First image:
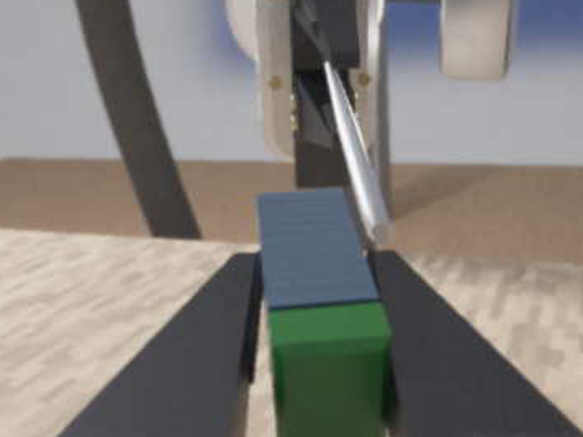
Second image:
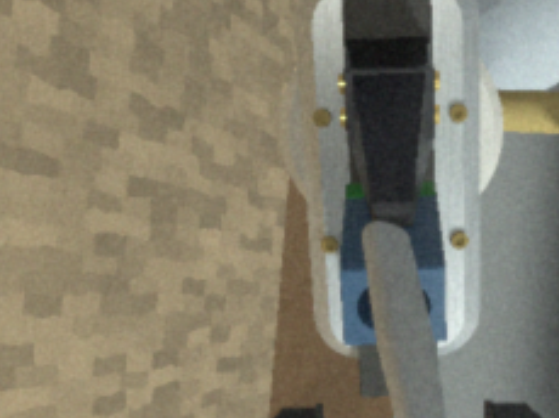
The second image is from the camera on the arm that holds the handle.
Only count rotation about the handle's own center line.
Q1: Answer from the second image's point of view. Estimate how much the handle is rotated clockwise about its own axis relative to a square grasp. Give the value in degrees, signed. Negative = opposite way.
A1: 19
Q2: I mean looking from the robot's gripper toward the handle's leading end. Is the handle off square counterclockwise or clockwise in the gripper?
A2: Clockwise
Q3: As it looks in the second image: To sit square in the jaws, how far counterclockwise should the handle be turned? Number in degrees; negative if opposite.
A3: 19
